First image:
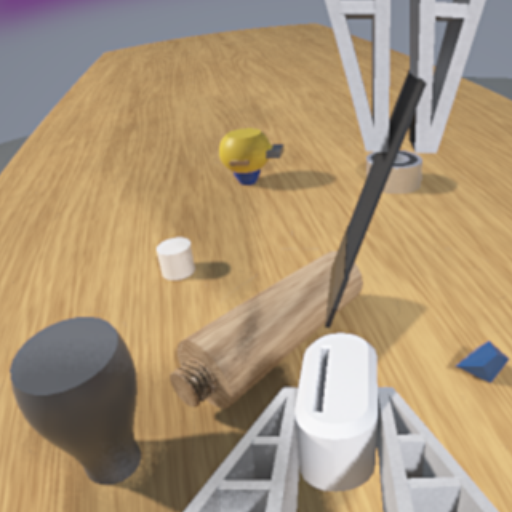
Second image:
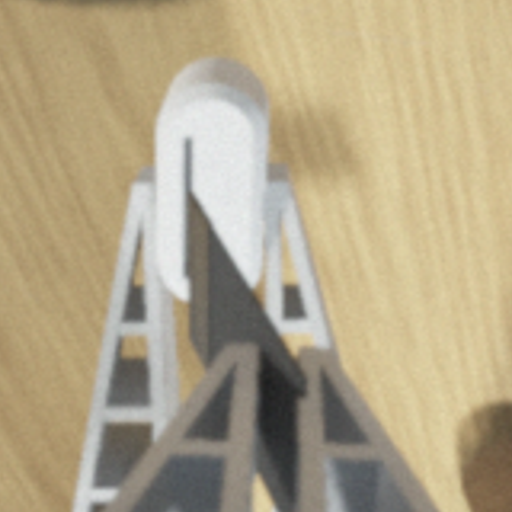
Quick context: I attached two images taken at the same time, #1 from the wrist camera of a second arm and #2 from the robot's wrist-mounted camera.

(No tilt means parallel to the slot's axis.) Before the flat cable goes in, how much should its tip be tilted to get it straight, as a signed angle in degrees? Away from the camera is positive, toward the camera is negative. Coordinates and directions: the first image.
-4.4°
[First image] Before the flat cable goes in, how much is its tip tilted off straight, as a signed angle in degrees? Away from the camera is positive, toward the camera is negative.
+4.4°
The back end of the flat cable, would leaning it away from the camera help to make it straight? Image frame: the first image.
Yes
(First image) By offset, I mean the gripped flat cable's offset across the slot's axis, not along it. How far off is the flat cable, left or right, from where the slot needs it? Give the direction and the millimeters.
2.1 mm right
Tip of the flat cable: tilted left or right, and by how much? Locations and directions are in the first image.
Left by 19.3°
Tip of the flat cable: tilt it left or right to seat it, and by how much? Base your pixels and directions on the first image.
Right by 19.3°
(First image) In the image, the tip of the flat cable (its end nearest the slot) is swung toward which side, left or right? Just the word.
left
